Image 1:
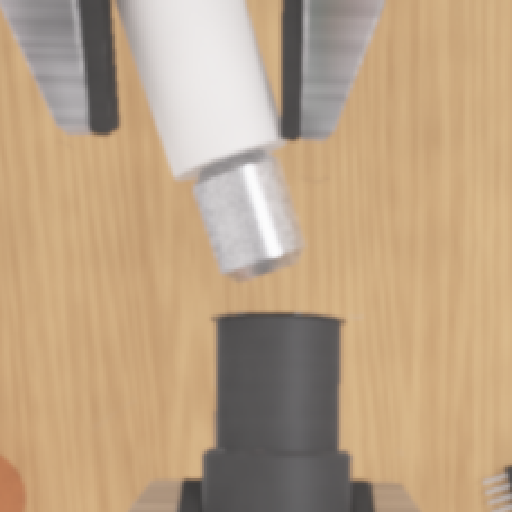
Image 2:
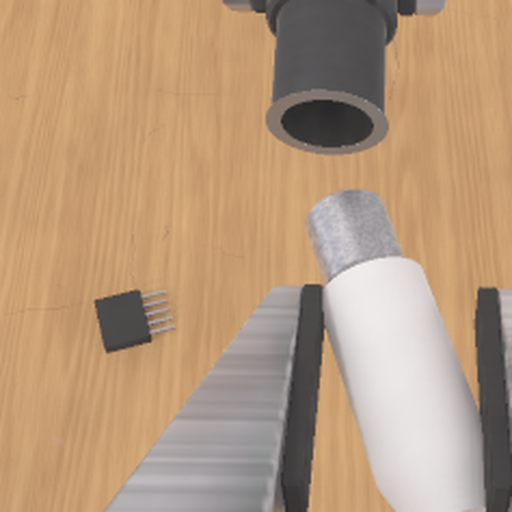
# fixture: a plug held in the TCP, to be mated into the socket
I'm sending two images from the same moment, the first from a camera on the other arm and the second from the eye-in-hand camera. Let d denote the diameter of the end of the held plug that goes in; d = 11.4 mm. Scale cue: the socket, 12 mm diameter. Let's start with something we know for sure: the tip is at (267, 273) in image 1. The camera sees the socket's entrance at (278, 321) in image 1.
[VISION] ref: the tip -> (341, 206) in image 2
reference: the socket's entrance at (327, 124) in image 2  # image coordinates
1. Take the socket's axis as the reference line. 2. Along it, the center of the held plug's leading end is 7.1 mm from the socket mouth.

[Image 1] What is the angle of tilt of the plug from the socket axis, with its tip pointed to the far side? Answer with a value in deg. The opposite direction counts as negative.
10

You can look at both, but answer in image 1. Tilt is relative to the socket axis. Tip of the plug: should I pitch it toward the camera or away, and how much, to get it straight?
Toward, 10°

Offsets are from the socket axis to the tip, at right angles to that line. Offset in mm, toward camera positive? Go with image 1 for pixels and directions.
-9.8 mm

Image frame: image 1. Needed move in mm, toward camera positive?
9.8 mm

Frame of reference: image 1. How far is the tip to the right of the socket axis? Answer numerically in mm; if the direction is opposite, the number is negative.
-1.4

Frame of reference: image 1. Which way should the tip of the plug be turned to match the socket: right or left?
Left

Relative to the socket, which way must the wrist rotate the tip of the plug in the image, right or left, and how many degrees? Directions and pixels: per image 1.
Left, 19 degrees
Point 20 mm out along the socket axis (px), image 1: (280, 143)
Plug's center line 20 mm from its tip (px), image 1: (215, 110)
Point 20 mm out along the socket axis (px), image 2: (321, 268)
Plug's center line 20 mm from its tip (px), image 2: (385, 328)
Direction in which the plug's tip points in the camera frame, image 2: [-0.32, -0.84, 0.44]
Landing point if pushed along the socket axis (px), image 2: (342, 160)
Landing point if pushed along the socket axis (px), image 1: (267, 330)
